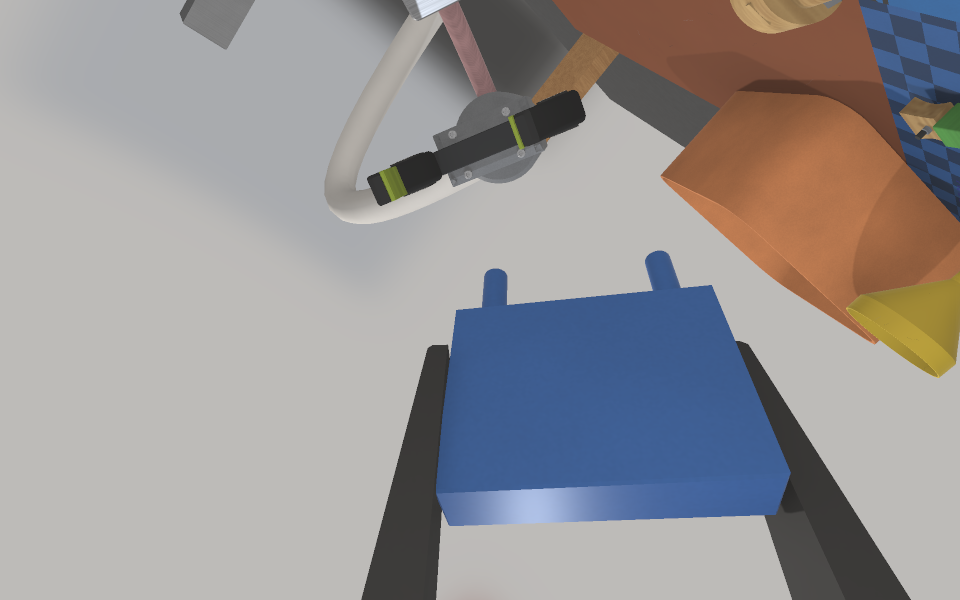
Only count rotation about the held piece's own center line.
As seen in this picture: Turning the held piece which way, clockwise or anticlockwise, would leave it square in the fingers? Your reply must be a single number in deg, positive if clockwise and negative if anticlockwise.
8
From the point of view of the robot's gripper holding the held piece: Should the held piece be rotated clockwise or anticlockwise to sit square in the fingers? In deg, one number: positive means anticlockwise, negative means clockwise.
-8
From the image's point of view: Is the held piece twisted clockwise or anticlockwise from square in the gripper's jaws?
anticlockwise
